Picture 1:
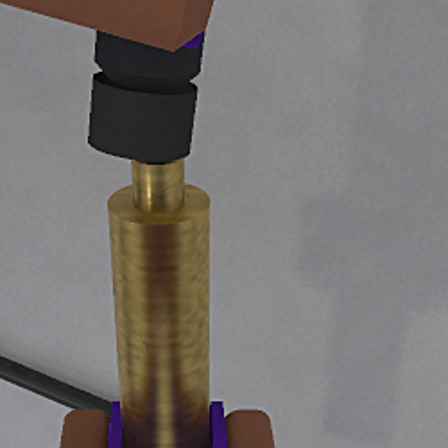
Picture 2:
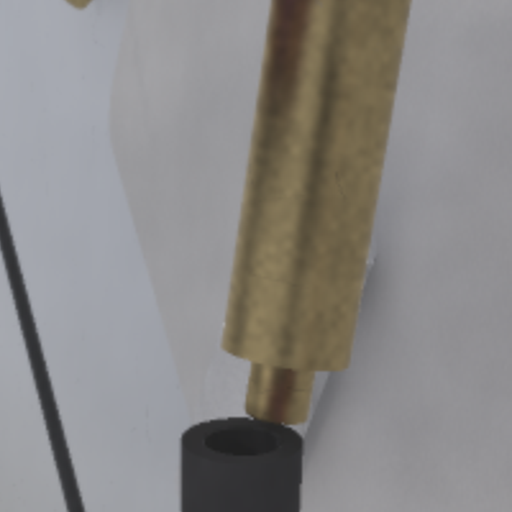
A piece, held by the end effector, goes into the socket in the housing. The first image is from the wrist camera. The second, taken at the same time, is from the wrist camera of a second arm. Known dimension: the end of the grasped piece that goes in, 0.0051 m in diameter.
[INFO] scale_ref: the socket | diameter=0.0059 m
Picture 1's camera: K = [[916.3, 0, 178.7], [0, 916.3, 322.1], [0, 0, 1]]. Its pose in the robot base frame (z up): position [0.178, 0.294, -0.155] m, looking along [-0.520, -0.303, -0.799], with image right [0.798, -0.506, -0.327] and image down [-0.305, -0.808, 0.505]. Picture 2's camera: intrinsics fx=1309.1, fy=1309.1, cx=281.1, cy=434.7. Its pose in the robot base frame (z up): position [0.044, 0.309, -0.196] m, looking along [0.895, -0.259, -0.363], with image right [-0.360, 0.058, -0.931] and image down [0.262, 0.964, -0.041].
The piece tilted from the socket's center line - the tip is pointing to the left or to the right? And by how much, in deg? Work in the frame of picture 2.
left, 6.7°
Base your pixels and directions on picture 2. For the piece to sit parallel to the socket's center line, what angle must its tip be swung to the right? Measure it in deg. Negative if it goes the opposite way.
6.7
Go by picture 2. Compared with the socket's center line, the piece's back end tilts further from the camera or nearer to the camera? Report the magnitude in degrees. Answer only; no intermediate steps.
further, 7.7°
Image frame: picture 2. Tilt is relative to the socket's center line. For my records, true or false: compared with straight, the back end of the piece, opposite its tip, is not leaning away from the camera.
False
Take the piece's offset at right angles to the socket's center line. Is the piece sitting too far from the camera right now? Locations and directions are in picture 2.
Yes
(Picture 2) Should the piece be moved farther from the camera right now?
No
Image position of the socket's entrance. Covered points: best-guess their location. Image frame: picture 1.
(139, 145)
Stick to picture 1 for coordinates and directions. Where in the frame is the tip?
(157, 155)
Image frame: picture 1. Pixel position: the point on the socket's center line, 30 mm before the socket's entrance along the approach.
(111, 419)
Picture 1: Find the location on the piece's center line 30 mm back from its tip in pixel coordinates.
(165, 402)
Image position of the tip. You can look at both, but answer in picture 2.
(275, 415)
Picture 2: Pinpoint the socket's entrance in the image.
(242, 439)
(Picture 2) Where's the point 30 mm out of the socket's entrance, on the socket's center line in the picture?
(253, 39)
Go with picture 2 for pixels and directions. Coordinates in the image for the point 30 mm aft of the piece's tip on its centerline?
(337, 22)
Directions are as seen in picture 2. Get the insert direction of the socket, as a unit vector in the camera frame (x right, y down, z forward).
[-0.04, 0.93, 0.38]
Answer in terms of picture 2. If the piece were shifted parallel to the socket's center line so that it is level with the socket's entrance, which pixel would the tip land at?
(275, 432)
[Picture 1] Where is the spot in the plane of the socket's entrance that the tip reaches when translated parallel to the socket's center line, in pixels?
(159, 141)
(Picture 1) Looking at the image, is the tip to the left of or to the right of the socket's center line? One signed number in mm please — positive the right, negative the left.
2
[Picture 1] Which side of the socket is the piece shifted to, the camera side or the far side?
The far side, 3 mm.
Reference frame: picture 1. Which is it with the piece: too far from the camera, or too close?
Too far from the camera, 3 mm.
